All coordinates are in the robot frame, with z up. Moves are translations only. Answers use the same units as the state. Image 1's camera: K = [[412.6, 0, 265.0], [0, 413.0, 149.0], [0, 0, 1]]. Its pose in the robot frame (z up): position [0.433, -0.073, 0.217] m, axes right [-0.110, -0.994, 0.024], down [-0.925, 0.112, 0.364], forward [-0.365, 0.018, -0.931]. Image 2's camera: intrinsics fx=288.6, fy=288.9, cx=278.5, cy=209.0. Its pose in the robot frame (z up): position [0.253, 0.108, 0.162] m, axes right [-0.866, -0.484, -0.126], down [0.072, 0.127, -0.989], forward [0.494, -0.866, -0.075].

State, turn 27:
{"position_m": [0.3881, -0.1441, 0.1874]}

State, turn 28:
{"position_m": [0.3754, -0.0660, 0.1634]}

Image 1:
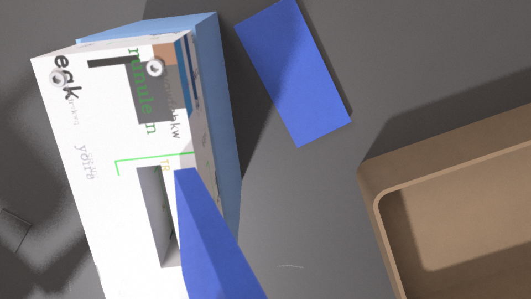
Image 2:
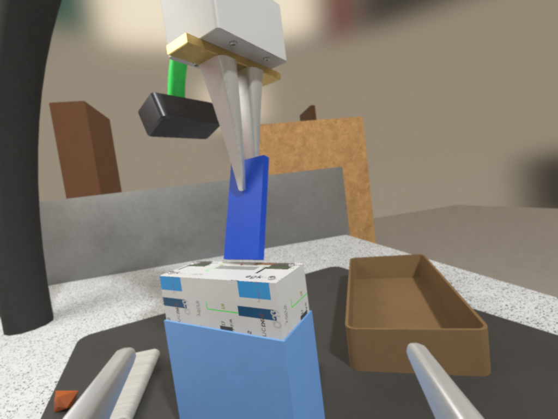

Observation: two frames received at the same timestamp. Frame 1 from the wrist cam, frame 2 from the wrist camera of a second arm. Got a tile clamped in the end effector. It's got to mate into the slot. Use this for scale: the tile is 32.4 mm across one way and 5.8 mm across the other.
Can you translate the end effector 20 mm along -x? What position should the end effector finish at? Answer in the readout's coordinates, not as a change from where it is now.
[0.3554, -0.0660, 0.1634]
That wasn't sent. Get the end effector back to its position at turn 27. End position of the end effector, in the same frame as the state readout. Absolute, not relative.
[0.3881, -0.1441, 0.1874]
